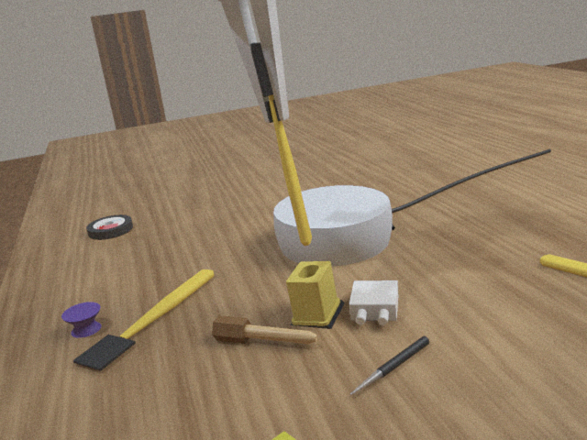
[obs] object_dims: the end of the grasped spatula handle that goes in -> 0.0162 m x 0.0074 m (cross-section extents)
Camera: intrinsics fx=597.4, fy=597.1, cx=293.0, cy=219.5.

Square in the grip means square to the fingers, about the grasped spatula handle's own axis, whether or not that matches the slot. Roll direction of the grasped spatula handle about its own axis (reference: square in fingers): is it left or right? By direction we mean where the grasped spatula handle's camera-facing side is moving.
Right

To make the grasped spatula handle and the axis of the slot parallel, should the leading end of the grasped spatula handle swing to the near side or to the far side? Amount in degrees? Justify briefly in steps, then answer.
If it were straight, the grasped spatula handle would be seen about 67° from end-on
It's seen about 74° from end-on
Its back end leans 74 - 67 = 7° to the far side, so its leading end points to the near side
Answer: Far side, 7°

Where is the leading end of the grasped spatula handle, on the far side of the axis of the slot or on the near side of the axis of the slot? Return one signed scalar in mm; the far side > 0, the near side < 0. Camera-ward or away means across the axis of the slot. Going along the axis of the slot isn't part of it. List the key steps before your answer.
Leading end at (307, 244), slot at (308, 271)
Gap along the axis ≈ 20.8 mm
Pushed straight in, it lands at (311, 266)
Its miss has a component of 3.9 px to the far side
Scale that way ≈ 0.52 px/mm
Offset = 3.9 / 0.52 = 7.5 mm
Answer: +7.5

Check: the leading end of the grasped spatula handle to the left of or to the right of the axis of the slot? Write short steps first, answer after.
Leading end at (307, 244), slot at (308, 271)
Gap along the axis ≈ 20.8 mm
Pushed straight in, it lands at (311, 266)
Its miss has a component of 3.9 px right
Scale that way ≈ 1.21 px/mm
Offset = 3.9 / 1.21 = 3.2 mm
Answer: Right

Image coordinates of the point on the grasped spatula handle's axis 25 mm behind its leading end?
(300, 215)

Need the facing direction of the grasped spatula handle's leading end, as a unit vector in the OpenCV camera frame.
[0.23, 0.95, 0.23]

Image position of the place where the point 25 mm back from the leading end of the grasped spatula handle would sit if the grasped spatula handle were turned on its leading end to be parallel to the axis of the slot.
(302, 215)

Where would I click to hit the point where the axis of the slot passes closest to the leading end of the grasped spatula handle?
(304, 248)

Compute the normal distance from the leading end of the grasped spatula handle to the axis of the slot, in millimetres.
8.2 mm
